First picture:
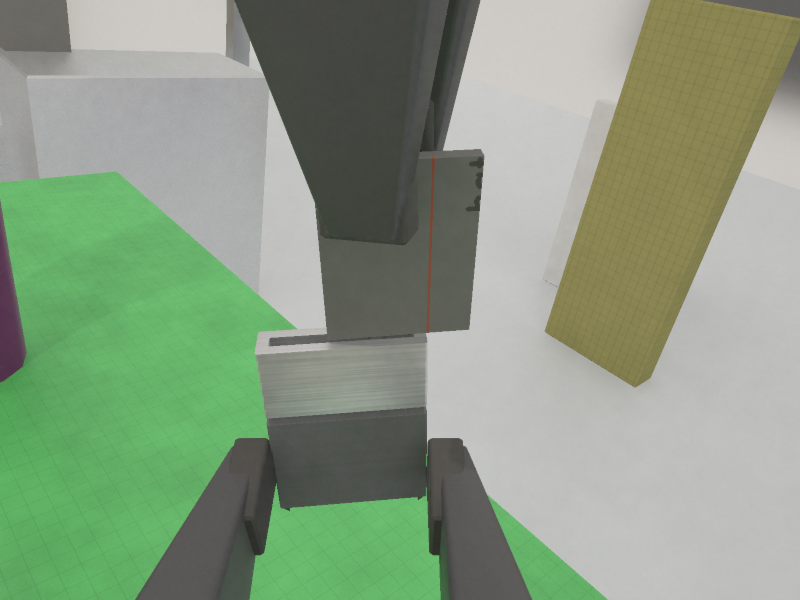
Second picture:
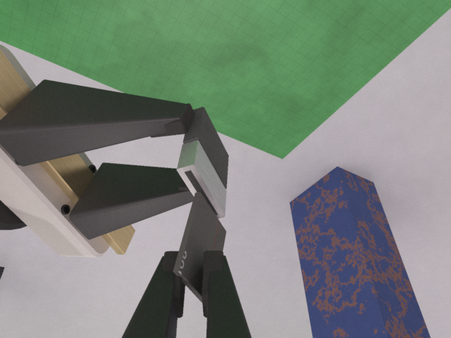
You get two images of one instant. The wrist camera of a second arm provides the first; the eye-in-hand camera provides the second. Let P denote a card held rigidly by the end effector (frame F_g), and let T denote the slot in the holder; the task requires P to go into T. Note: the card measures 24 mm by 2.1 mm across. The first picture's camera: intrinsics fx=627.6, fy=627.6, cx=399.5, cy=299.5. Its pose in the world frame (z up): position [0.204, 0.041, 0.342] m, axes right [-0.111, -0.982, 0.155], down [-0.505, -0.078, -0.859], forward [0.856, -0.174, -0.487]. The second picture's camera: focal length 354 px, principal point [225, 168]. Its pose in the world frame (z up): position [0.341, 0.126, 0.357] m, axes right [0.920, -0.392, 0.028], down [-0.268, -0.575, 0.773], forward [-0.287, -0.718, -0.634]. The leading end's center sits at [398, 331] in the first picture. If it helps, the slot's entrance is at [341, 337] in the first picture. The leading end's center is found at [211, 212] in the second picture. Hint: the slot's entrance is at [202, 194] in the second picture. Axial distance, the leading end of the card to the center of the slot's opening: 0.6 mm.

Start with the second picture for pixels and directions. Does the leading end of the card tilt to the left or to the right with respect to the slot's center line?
right

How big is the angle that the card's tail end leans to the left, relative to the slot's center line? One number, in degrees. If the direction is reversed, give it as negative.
5.4

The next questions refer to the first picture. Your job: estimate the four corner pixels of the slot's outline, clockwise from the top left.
[269, 337], [412, 328], [414, 336], [268, 346]

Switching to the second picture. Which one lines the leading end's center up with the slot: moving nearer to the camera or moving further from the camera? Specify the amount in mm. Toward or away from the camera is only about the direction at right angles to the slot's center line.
nearer, 8.6 mm

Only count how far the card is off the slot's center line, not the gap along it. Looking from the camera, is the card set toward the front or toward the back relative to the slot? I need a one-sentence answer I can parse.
It is set toward the back.

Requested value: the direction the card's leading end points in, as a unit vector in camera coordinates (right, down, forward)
[0.15, -0.69, 0.71]

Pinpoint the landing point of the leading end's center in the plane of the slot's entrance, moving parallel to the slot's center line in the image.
[211, 211]

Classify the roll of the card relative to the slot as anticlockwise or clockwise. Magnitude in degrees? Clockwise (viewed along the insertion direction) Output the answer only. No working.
anticlockwise, 1.2°

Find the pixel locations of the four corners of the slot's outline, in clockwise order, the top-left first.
[184, 172], [190, 170], [218, 214], [212, 216]

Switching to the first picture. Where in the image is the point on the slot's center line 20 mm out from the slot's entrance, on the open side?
[333, 229]

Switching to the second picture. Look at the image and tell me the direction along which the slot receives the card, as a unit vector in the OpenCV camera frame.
[0.05, -0.66, 0.75]

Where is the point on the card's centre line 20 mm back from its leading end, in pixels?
[201, 258]

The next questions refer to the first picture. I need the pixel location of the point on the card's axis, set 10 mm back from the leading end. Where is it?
[398, 284]

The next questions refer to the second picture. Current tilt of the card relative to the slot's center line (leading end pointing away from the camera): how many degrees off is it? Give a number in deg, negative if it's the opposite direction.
-3.3

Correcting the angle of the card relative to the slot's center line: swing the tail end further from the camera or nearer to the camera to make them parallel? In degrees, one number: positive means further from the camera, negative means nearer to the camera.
-3.3

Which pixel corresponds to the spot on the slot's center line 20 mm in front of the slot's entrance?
[196, 239]

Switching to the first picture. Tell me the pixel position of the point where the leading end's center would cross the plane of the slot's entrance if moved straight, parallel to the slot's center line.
[398, 334]

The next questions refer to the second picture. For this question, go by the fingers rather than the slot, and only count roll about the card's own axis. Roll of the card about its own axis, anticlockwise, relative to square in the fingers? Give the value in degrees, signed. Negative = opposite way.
23.5

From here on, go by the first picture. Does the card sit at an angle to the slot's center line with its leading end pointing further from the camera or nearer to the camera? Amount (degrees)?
further, 6.4°
